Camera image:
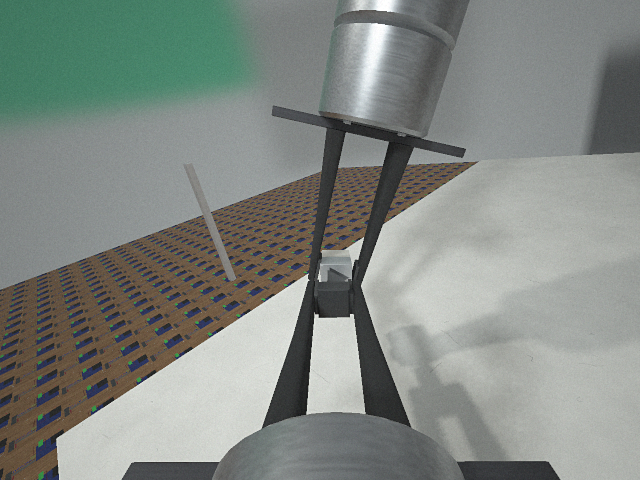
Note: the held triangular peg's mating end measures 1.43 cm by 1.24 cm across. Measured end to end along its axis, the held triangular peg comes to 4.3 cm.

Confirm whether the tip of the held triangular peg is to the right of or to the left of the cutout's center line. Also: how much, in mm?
Left, 2 mm
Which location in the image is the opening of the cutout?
x=336, y=277
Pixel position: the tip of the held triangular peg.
x=333, y=278
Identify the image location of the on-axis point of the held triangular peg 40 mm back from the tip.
x=333, y=302
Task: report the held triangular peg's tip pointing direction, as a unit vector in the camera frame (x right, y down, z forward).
[0.01, -0.27, 0.96]
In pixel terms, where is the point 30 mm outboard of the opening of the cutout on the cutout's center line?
x=336, y=293
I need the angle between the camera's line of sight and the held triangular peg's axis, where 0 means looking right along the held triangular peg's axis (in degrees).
21°
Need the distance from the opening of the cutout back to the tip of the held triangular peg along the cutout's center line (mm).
3 mm
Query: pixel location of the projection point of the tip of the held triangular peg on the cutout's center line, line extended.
x=336, y=279
